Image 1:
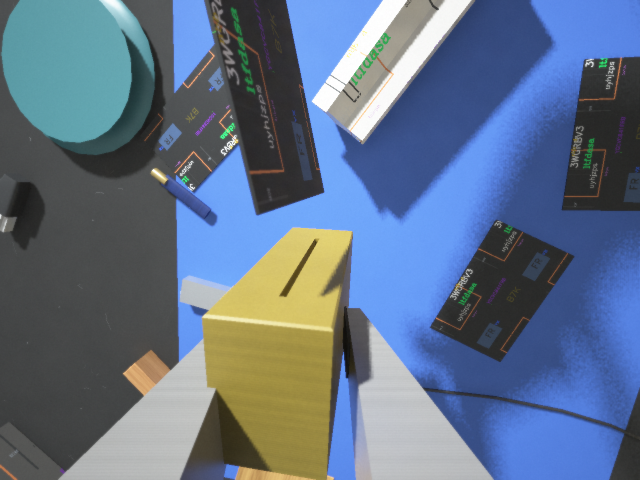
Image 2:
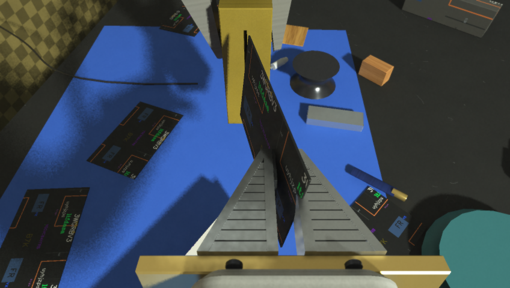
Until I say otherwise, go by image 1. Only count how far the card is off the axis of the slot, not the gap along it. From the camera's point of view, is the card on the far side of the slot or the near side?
The near side

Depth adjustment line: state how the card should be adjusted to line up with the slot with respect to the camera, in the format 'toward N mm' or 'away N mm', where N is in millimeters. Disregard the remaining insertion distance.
away 10 mm

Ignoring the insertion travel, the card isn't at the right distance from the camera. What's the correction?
Move it farther from the camera.

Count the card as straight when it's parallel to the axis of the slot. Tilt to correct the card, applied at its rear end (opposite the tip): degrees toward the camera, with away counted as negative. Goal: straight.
6°

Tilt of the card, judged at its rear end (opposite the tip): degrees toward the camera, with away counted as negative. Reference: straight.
-6°

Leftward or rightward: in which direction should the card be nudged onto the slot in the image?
Rightward

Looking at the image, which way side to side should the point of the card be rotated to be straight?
Left
